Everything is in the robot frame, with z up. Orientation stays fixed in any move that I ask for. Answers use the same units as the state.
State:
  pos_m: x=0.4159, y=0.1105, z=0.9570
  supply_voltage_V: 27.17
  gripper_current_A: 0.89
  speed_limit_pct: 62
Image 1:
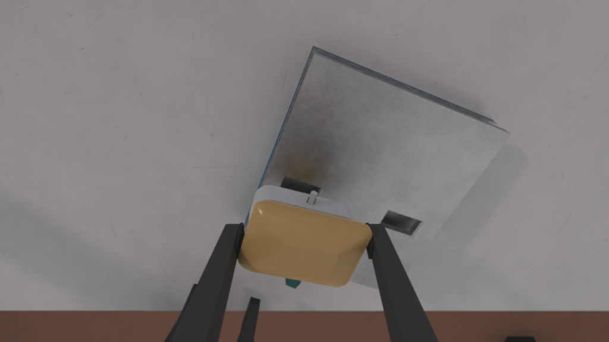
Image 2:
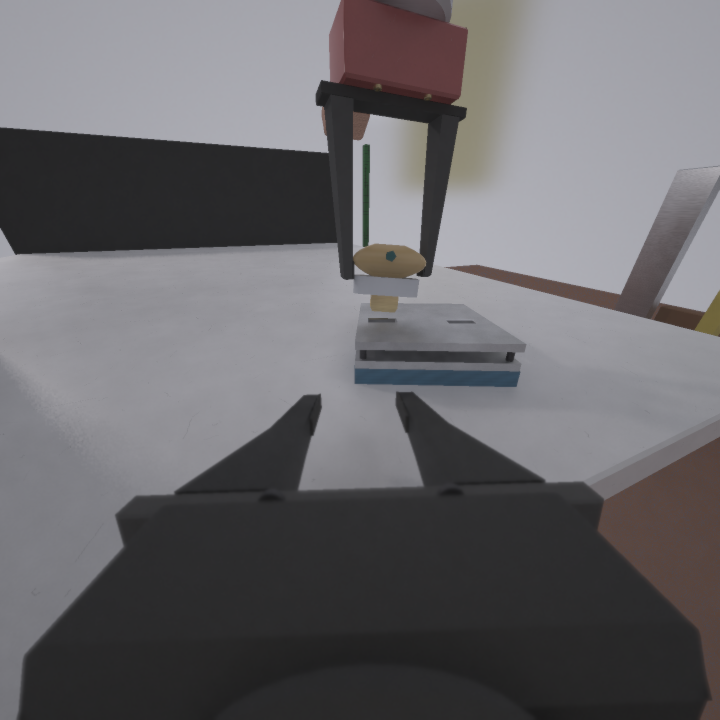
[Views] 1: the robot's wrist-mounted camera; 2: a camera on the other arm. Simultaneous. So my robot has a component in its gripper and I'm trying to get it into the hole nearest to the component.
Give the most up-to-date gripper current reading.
0.89 A
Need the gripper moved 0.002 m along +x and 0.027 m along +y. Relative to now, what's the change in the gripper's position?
x=0.0020, y=0.0270, z=0.0000
